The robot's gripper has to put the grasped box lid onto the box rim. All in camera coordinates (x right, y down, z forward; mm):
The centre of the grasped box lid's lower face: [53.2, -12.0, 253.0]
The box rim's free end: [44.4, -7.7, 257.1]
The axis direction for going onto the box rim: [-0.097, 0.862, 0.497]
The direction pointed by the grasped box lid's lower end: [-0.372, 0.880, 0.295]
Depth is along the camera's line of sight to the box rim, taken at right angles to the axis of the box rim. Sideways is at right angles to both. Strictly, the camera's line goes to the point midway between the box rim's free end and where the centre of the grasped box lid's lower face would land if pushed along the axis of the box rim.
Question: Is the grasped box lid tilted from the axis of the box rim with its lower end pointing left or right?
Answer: Left
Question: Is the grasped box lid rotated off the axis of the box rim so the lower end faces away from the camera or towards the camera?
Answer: Towards
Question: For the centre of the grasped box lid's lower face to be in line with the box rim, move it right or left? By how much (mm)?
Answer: Left, 8.4 mm
